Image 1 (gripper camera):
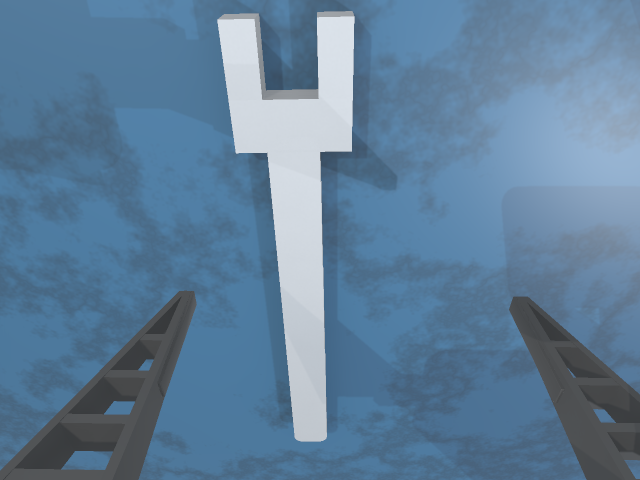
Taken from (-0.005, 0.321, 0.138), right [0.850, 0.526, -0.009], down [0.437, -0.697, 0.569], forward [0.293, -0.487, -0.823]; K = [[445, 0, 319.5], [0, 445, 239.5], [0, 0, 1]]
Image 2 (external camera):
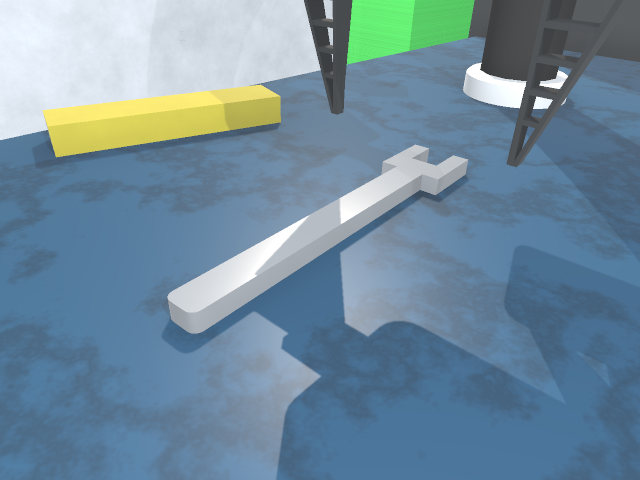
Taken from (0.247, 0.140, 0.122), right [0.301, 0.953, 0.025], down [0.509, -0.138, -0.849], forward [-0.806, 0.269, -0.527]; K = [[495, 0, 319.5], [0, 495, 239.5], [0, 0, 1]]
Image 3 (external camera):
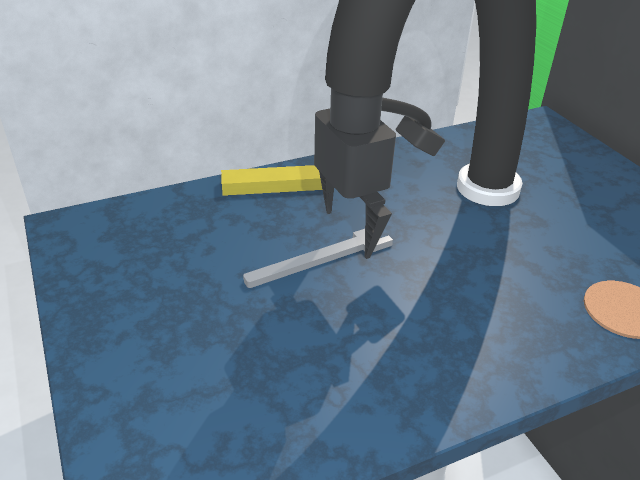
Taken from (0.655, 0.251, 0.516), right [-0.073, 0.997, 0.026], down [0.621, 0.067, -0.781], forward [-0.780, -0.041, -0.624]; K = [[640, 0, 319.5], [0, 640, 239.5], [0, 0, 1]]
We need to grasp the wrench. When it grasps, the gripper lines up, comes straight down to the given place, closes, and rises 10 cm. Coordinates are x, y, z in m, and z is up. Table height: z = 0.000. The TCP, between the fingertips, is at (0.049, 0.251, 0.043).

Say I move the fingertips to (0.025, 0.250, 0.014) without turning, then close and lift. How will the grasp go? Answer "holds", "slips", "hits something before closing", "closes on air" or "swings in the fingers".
closes on air
